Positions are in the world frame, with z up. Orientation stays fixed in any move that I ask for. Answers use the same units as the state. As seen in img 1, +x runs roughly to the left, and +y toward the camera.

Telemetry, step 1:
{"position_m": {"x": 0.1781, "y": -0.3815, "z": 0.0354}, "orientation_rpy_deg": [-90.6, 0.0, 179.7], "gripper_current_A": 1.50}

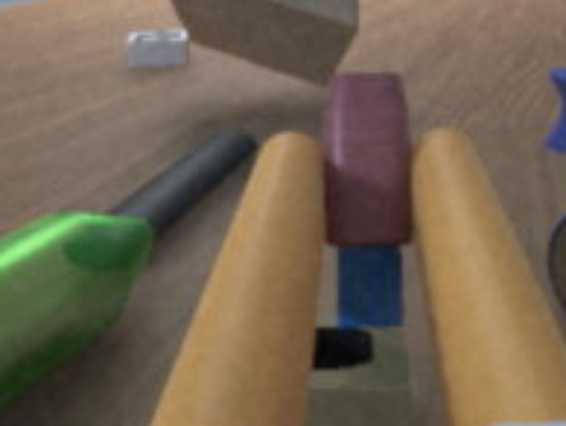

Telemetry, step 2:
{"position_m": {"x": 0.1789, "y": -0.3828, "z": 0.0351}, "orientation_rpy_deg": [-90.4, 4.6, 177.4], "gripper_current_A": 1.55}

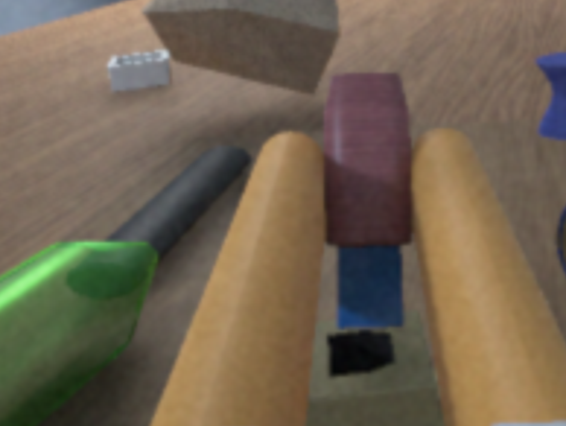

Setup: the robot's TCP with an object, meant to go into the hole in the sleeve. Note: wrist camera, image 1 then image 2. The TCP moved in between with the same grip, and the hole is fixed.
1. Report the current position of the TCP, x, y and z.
{"x": 0.1789, "y": -0.3828, "z": 0.0351}

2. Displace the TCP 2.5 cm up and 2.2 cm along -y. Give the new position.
{"x": 0.1789, "y": -0.4048, "z": 0.0601}
